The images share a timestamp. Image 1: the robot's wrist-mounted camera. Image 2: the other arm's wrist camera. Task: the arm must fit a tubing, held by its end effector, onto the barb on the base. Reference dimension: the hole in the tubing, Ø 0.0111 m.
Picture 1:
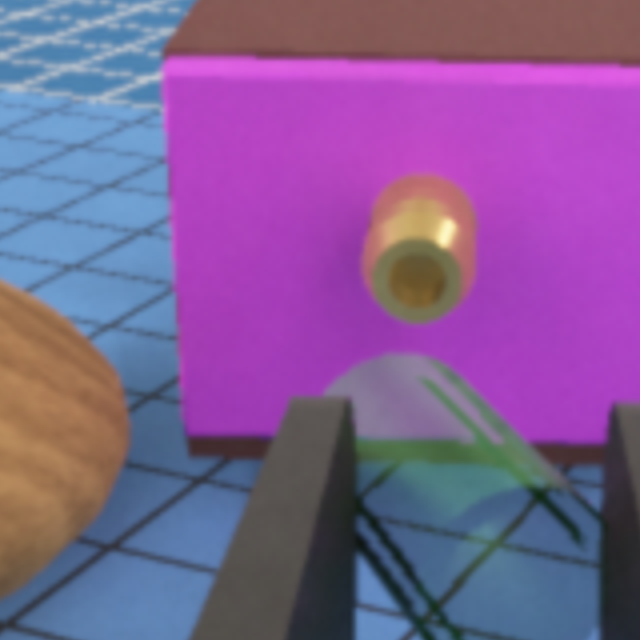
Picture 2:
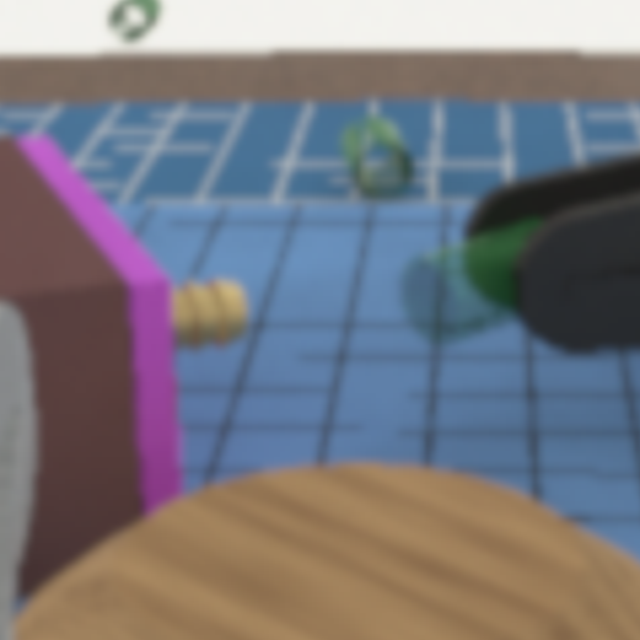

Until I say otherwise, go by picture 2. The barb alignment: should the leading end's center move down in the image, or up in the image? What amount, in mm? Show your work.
Leading end at (430, 301), barb at (239, 310)
Gap along the axis ≈ 30.6 mm
Pushed straight on, it lands at (241, 326)
Its miss has a component of 15.5 px down in the image
Scale that way ≈ 6.61 px/mm
Offset = 15.5 / 6.61 = 2.3 mm
So: up, 2.3 mm
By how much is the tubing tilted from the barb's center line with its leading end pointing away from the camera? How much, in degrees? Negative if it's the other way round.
-20
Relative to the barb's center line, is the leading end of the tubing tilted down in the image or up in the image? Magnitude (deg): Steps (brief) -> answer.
Leading end at (430, 301)
10 mm back along its center line: (476, 286)
If it were straight, that would be at (489, 293)
The difference has a component of 9.0 px up in the image
At about 6.31 px/mm, that's 9.0 / 6.31 = 1.4 mm
Its back end leans asin(1.4 / 10) = 8° that way, so its leading end points down in the image
So: down, 8°
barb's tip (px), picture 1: (417, 281)
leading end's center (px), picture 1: (392, 440)
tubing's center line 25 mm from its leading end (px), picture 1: (512, 580)
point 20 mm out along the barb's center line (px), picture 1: (407, 362)
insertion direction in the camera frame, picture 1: [0.00, -0.47, 0.88]
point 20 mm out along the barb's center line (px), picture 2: (364, 294)
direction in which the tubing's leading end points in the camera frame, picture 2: [-0.74, 0.28, -0.61]
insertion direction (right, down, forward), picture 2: [-0.93, 0.14, -0.33]
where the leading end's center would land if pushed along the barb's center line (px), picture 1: (409, 303)
